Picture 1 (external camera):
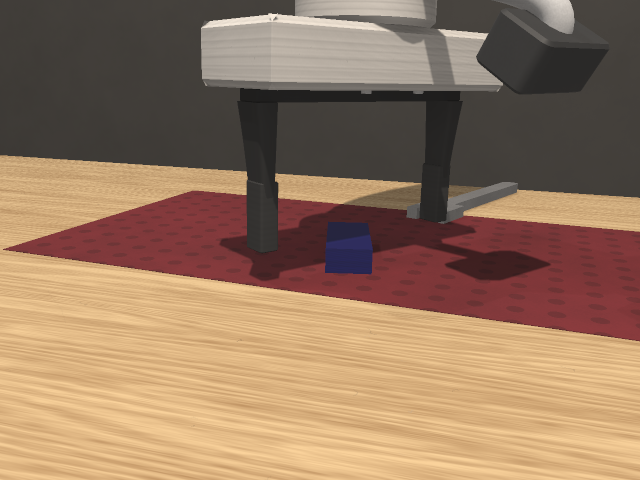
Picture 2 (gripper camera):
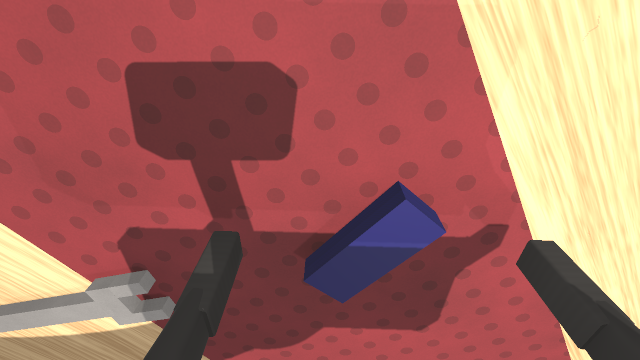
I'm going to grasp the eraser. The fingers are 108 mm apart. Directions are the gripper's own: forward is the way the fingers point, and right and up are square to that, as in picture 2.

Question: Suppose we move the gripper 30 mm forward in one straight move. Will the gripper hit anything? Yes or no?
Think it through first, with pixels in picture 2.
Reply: Path of the gripper's tip: [380, 248] to [370, 202]
Height above the table: 16 mm to -14 mm
After 17 mm, a finger hits the table at [515, 233].
Answer: Yes

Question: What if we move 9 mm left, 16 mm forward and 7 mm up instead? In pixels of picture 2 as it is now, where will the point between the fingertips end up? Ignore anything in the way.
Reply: [354, 208]

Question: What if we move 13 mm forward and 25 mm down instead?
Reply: [369, 267]

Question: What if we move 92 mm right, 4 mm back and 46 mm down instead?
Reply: [570, 333]
